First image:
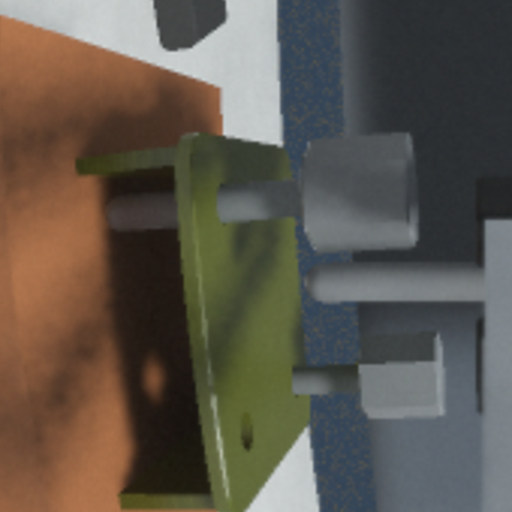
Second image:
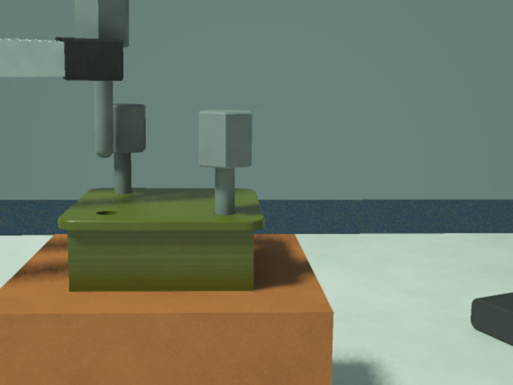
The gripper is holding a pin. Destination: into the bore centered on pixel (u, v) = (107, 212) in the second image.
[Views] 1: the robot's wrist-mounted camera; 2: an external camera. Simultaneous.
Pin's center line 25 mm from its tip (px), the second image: (103, 86)
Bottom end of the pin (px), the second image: (104, 157)
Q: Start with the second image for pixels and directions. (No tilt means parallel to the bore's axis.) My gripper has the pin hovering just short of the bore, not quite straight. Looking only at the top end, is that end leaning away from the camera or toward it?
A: Toward the camera.
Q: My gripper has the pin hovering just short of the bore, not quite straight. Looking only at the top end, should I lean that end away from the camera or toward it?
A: Away from the camera.
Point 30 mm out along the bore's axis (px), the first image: (411, 425)
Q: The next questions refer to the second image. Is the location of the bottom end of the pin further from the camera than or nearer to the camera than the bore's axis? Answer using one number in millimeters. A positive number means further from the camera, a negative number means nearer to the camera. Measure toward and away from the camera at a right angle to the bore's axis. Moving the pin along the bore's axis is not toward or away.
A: 27
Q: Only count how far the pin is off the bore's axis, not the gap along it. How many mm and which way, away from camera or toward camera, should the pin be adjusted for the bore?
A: 27 mm toward the camera.
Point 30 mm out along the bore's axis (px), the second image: (105, 119)
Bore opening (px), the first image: (246, 431)
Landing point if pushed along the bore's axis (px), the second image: (105, 198)
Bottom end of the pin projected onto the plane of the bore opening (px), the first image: (221, 287)
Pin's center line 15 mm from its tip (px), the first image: (395, 281)
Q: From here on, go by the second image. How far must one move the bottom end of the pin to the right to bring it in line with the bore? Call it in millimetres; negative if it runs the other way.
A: 1
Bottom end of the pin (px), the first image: (305, 282)
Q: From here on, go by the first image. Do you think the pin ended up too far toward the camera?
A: Yes
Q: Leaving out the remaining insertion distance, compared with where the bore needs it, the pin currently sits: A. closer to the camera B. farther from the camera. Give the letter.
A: A
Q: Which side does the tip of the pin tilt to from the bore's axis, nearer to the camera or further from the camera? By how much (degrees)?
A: 1 deg nearer
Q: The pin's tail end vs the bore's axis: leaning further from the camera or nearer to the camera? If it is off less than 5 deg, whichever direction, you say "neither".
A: neither
